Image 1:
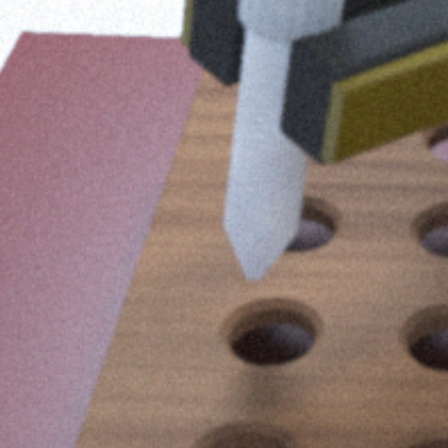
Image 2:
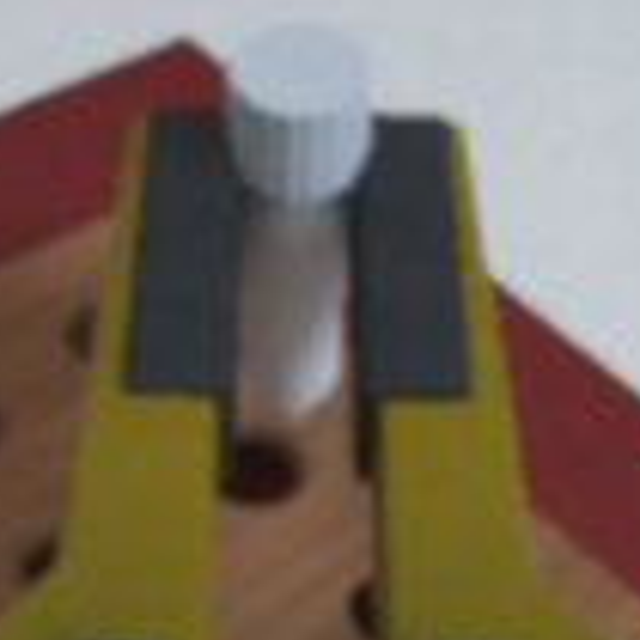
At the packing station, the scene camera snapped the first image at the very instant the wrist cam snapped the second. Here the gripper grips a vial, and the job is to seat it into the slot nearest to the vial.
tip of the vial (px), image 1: [254, 274]
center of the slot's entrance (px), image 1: [271, 331]
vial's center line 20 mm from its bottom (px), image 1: [269, 163]
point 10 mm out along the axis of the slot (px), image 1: [268, 276]
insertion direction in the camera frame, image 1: [-0.05, 0.84, 0.54]
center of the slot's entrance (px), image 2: [251, 459]
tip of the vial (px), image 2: [289, 415]
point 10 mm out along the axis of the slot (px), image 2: [263, 406]
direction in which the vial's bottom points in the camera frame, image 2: [0.00, 0.74, 0.67]
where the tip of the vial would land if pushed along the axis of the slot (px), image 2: [277, 460]
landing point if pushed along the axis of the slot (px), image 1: [257, 321]
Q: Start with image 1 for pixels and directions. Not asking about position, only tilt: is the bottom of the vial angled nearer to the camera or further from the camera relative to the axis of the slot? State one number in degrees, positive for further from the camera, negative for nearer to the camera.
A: +3
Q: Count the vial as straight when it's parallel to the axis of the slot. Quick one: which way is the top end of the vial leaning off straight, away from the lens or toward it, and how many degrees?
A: Toward the lens, 3°
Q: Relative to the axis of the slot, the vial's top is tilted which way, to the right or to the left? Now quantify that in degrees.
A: 9 degrees right
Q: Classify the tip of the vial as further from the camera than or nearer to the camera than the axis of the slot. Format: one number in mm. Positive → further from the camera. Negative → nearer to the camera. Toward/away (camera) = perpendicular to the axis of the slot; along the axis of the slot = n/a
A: +2.4
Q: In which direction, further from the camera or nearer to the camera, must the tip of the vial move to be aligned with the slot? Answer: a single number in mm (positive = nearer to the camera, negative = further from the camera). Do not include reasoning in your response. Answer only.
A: +2.4
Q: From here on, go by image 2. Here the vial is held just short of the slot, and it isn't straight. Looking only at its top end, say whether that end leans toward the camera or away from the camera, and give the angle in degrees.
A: Toward the camera, 6°
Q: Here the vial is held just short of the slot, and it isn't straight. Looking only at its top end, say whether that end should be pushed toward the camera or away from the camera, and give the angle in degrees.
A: Away from the camera, 6°
